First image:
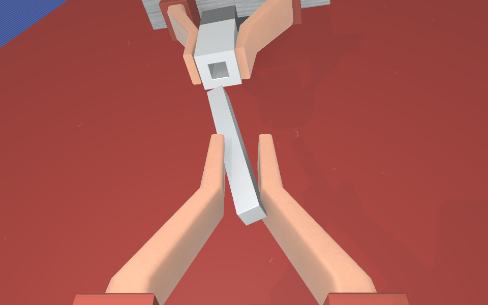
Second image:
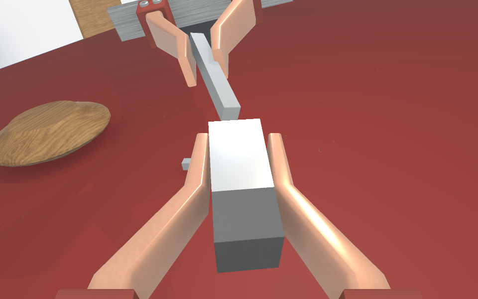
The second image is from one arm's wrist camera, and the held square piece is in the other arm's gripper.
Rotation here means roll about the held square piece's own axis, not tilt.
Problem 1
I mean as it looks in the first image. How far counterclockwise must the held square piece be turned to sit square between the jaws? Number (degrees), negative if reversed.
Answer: -23
